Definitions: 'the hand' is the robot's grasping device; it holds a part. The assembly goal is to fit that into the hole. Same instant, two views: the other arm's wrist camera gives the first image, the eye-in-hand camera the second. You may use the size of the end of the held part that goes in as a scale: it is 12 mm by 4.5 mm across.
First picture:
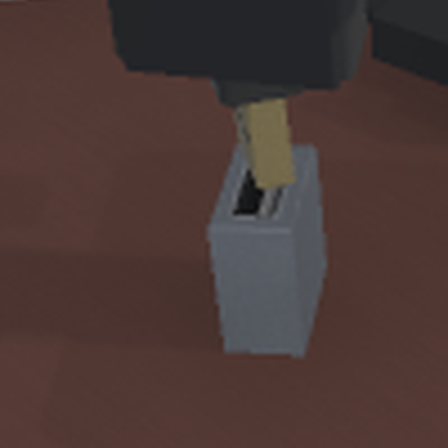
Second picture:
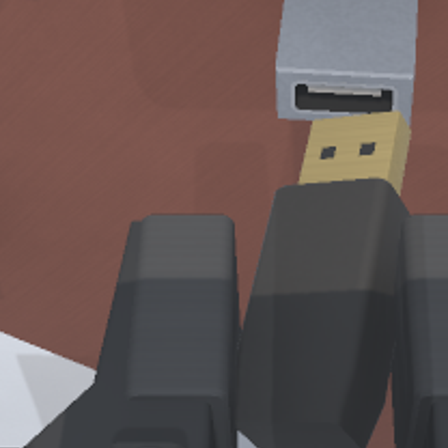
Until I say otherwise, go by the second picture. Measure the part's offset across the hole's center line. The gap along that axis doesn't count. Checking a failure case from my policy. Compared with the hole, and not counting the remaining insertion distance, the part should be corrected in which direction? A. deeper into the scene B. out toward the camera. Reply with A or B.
A
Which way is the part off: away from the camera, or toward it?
toward
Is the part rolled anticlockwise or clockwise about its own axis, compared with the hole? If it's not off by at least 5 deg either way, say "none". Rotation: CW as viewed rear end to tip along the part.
anticlockwise
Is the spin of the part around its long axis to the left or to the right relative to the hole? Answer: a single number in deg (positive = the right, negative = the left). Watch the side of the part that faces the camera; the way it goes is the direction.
-23
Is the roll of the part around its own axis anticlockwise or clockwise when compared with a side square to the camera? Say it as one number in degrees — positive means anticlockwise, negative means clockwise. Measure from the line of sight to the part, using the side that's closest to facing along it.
29
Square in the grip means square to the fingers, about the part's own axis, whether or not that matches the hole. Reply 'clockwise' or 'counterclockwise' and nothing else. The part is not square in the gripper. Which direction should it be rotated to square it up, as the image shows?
clockwise
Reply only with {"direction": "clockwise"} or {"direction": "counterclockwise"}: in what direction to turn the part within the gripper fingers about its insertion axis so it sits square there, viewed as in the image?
{"direction": "clockwise"}
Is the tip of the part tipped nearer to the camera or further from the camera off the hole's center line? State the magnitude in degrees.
3 deg nearer
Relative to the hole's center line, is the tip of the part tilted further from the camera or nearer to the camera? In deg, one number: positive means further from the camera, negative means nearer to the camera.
-3
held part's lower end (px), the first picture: [266, 164]
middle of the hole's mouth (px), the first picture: [263, 184]
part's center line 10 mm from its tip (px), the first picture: [256, 90]
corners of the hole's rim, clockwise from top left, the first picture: [252, 153], [293, 155], [274, 217], [232, 215]
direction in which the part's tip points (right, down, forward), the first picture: [0.05, 0.83, 0.55]
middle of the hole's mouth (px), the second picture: [343, 99]
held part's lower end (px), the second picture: [361, 124]
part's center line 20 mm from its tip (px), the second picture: [334, 260]
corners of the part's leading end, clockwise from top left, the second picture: [312, 118], [399, 109], [412, 130], [325, 139]
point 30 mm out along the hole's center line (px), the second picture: [326, 298]
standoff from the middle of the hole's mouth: 5 mm
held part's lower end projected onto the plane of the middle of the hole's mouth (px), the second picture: [364, 93]
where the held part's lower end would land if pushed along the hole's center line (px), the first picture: [270, 198]
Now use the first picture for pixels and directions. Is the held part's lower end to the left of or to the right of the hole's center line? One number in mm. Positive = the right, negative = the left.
1
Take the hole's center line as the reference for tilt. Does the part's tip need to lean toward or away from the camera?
It needs to lean away from the camera.
